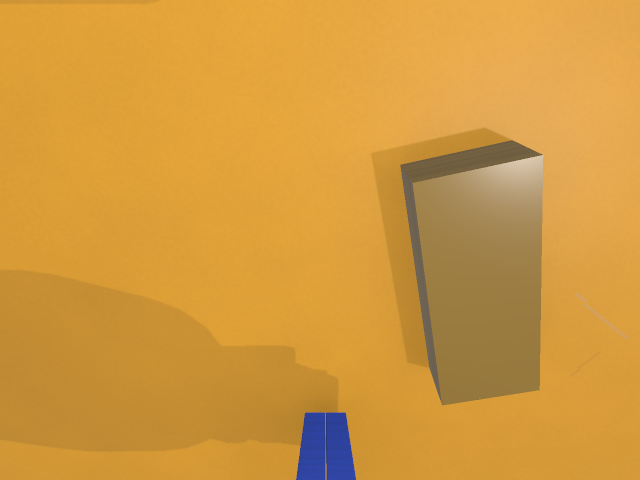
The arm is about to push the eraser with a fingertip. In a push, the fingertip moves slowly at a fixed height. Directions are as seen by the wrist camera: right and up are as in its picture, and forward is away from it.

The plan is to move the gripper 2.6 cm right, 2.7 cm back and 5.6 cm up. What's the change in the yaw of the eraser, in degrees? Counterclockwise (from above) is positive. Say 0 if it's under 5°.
-12
